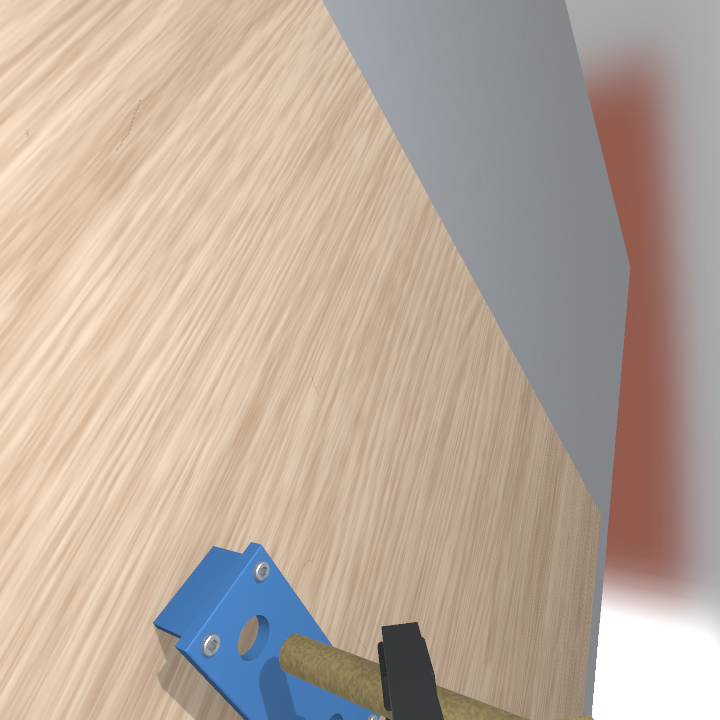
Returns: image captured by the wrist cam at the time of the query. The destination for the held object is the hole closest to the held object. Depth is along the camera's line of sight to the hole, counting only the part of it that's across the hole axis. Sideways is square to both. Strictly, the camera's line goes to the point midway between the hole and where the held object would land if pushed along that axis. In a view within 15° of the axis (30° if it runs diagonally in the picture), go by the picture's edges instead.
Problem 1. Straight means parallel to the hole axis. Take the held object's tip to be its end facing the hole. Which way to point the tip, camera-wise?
Toward the camera.
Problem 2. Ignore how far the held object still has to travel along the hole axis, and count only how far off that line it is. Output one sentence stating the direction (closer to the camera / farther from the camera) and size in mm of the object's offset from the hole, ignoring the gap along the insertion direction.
The object is 2.7 mm farther from the camera.
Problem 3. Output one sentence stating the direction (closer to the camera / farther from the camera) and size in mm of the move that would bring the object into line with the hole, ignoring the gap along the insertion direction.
Move it 2.7 mm closer to the camera.
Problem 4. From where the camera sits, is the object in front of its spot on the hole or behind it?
behind
